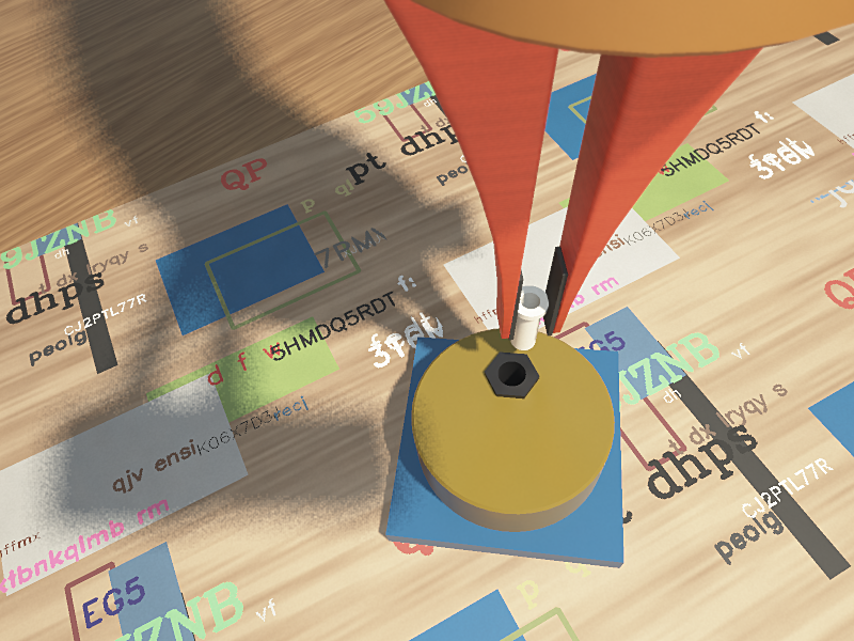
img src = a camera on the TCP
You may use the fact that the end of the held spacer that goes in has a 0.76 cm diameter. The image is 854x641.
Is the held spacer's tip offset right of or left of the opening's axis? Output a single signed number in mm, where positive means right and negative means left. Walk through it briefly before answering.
Lower end at (522, 339), opening at (511, 373)
Gap along the axis ≈ 9.0 mm
Pushed straight in, it lands at (521, 353)
Its miss has a component of 8.2 px right
Scale that way ≈ 3.19 px/mm
Offset = 8.2 / 3.19 = 2.6 mm
Answer: 2.6

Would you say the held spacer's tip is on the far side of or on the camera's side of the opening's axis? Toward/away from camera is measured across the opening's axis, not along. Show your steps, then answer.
Lower end at (522, 339), opening at (511, 373)
Gap along the axis ≈ 9.0 mm
Pushed straight in, it lands at (521, 353)
Its miss has a component of 20.5 px away from the camera
Scale that way ≈ 2.78 px/mm
Offset = 20.5 / 2.78 = 7.4 mm
Answer: Far side

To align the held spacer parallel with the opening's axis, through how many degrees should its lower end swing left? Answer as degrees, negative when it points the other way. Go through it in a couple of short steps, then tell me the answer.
Lower end at (522, 339)
20 mm back along its center line: (529, 304)
If it were straight, that would be at (526, 303)
The difference has a component of 3.5 px right
At about 3.6 px/mm, that's 3.5 / 3.6 = 1.0 mm
Its upper end leans asin(1.0 / 20) = 3° that way, so its lower end points left
Answer: -3

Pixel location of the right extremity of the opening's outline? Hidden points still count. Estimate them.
(525, 374)

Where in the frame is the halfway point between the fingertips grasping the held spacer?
(527, 324)

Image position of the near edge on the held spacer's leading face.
(522, 350)

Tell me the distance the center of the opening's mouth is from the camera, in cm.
20.5 cm

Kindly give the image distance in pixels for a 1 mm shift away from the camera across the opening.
2.8

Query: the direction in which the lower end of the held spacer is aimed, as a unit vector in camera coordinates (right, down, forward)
[0.03, 0.52, 0.86]

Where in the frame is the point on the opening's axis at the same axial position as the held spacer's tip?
(512, 359)
